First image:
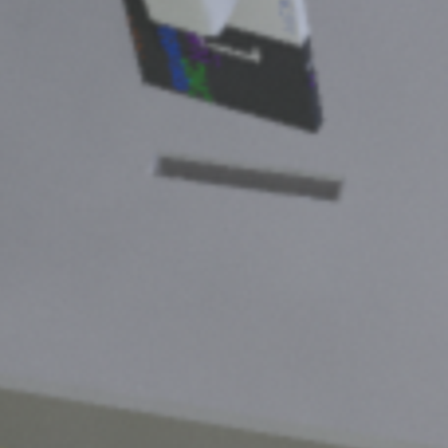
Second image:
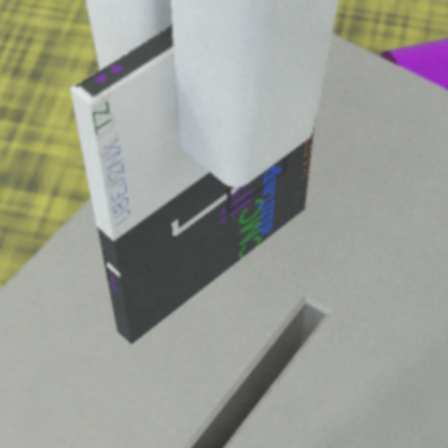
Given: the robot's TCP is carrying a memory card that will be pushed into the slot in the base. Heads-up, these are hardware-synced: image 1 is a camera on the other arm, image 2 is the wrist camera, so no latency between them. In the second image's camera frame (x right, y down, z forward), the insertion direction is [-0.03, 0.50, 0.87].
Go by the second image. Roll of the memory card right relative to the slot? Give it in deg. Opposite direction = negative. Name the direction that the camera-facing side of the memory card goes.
-11
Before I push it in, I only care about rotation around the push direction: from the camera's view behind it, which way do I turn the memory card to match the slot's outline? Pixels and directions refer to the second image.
Counterclockwise
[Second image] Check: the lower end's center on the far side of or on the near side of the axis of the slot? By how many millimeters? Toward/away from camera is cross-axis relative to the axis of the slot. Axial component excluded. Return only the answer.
Far side, 1.2 mm
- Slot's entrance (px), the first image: [245, 175]
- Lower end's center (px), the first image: [231, 103]
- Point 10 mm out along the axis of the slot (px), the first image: [237, 127]
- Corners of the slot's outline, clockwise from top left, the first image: [158, 153], [341, 178], [336, 198], [152, 172]
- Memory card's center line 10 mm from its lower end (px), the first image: [221, 50]
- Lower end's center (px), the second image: [215, 268]
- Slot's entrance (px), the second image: [260, 377]
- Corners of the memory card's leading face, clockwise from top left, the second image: [117, 332], [290, 199], [304, 210], [131, 346]
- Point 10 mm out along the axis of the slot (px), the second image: [262, 335]
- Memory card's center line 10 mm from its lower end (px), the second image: [214, 205]
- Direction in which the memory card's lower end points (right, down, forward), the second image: [-0.04, 0.51, 0.86]
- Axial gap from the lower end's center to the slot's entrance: 21.3 mm
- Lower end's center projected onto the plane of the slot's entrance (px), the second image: [218, 368]
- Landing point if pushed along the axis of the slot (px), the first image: [251, 208]
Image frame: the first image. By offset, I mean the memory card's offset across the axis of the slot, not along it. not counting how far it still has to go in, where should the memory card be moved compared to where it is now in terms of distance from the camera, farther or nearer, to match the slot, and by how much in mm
farther, 5.2 mm
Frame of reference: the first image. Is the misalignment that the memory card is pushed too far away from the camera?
No
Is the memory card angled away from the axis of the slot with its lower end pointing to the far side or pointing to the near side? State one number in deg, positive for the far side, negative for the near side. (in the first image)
0
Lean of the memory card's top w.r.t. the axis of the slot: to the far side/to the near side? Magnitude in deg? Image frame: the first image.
0 deg
